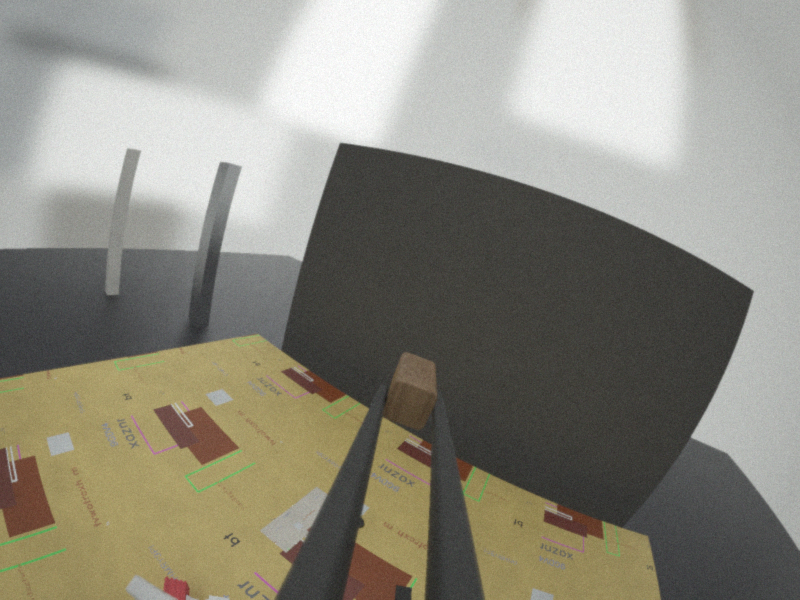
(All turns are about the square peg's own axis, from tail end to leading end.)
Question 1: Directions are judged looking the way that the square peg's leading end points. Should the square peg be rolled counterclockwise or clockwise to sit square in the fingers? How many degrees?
Counterclockwise, 15.6°
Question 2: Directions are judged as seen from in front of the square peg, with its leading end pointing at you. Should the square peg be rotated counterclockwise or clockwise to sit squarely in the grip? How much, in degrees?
Clockwise, 15.6°
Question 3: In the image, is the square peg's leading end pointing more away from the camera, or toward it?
Away
